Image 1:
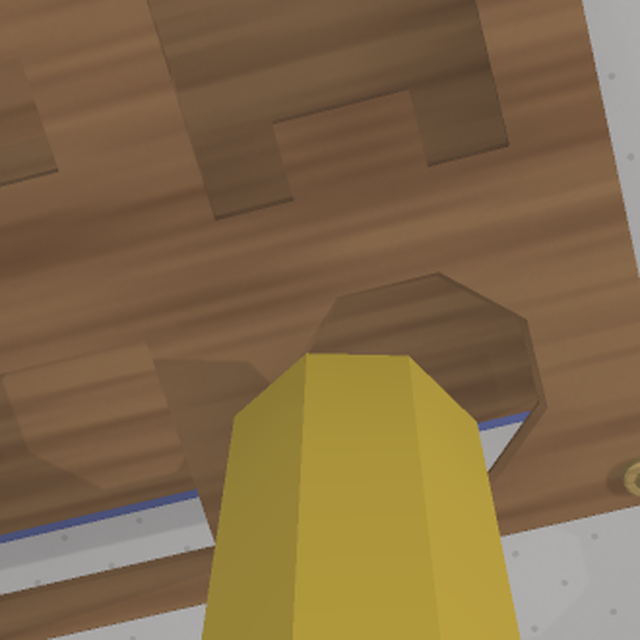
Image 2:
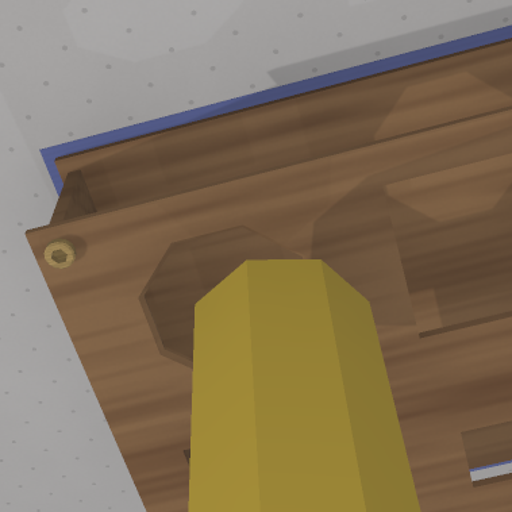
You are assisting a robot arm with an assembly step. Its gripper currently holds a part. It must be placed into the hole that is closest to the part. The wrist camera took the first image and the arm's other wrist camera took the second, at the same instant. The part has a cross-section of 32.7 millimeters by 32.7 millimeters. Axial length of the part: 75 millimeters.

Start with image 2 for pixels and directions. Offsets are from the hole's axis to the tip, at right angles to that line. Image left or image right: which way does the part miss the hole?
Image right
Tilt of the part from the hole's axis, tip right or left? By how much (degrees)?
1° left
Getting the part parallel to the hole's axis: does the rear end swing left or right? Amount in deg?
1° left
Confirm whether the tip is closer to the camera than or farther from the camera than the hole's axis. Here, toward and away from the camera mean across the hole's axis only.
Closer
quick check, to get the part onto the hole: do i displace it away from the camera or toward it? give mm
away from the camera, 3.1 mm
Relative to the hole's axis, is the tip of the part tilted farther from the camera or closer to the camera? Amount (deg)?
2° closer
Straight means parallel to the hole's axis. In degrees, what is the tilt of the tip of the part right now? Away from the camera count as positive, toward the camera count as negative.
-2°
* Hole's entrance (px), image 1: (417, 392)
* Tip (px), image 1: (354, 464)
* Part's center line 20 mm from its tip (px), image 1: (356, 546)
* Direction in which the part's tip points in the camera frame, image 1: [0.03, -0.31, 0.95]
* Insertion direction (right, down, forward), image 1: [0.01, -0.33, 0.94]
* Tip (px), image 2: (281, 332)
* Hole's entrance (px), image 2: (231, 306)
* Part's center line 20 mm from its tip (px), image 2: (288, 401)
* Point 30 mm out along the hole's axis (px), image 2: (230, 400)
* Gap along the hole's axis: 14.2 mm
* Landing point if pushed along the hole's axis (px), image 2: (278, 292)
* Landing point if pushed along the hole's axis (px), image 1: (351, 412)
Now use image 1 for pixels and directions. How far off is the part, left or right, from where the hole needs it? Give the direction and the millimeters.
9.9 mm left
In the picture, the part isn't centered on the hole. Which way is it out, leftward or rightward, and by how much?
Leftward, 9.9 mm
